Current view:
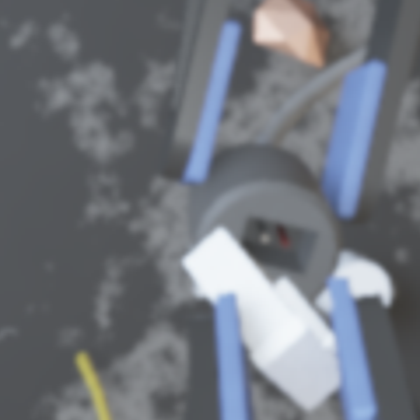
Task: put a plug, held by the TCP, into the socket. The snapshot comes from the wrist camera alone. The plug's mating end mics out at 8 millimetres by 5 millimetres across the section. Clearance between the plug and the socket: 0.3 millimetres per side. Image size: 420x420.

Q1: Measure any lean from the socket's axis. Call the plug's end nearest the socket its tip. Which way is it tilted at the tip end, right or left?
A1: left

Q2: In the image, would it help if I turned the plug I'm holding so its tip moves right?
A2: Yes

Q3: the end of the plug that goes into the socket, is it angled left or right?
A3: left

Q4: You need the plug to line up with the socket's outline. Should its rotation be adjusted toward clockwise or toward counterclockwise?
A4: It should be adjusted toward counterclockwise.

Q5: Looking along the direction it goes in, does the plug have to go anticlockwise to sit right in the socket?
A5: Yes

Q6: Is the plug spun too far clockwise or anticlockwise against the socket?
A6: clockwise

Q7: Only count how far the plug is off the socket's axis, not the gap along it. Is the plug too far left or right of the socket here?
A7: left

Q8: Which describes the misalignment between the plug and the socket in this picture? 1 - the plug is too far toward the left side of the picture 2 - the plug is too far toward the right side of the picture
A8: 1

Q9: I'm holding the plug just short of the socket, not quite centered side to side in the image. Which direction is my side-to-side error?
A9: Leftward.

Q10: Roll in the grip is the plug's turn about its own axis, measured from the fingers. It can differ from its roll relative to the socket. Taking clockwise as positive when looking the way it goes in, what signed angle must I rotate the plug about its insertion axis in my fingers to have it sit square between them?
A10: 26°

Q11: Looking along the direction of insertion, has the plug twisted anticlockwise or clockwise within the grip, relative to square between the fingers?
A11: anticlockwise

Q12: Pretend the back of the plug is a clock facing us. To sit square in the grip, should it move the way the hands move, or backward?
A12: It should move the way the hands move, 26°.

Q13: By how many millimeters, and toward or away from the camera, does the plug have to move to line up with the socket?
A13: 6 mm away from the camera.

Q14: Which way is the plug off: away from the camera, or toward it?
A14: toward

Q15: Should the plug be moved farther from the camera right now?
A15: Yes

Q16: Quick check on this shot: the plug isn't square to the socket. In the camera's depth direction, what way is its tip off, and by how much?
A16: Toward the camera, 21°

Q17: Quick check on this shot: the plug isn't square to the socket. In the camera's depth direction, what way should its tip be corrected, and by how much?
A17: Away from the camera, 21°

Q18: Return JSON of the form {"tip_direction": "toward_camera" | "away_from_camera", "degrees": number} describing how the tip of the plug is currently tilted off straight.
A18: {"tip_direction": "toward_camera", "degrees": 21}
